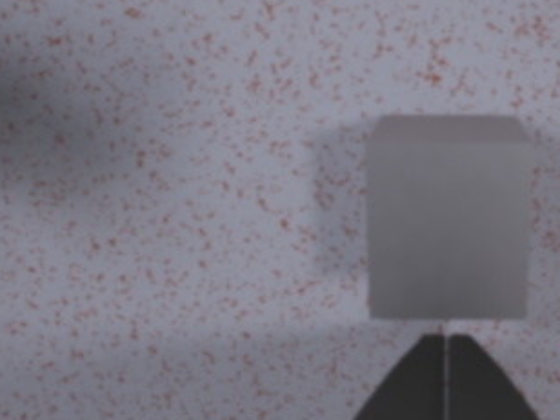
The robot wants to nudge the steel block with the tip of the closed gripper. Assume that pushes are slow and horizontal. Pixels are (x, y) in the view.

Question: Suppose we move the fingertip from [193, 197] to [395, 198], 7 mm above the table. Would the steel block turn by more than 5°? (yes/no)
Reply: no
